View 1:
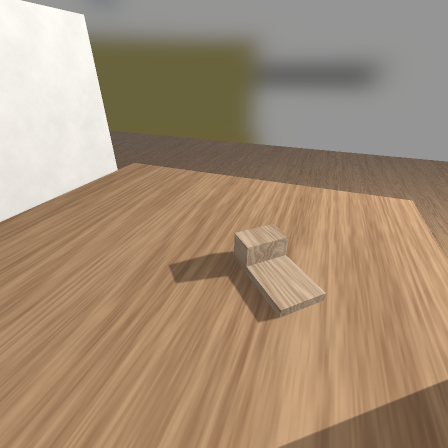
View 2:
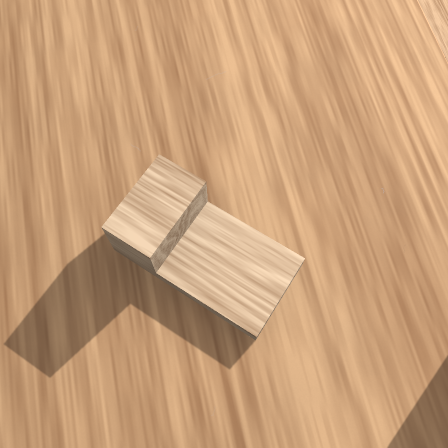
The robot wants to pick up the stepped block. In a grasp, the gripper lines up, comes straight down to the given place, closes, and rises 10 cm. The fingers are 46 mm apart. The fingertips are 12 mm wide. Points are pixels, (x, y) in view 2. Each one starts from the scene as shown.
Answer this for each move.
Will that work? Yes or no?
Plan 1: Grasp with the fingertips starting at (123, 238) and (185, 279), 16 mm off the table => No
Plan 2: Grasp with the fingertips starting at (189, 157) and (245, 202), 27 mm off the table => No
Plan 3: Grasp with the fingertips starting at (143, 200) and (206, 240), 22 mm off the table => No
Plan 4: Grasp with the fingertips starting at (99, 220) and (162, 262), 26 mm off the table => Yes
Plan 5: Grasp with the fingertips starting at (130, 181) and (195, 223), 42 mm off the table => No
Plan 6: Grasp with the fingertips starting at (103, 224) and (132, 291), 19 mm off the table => No
